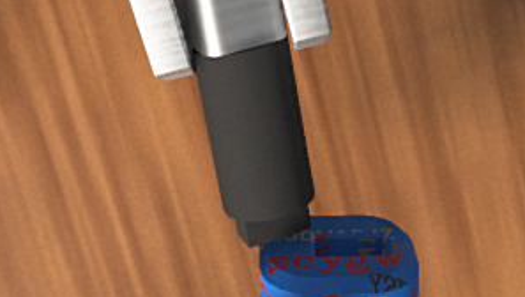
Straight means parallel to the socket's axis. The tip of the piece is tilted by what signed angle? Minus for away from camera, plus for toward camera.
+2°
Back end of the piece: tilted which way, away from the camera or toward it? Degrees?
Away from the camera, 2°
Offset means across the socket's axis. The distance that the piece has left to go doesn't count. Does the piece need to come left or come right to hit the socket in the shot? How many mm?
Right, 12 mm
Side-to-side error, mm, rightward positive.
-12 mm
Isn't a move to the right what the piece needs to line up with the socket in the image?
Yes
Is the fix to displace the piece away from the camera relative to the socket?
No
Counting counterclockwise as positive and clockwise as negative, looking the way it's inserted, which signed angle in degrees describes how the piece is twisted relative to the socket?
19°
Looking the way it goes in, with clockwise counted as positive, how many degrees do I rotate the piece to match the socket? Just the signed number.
+19
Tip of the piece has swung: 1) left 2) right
2
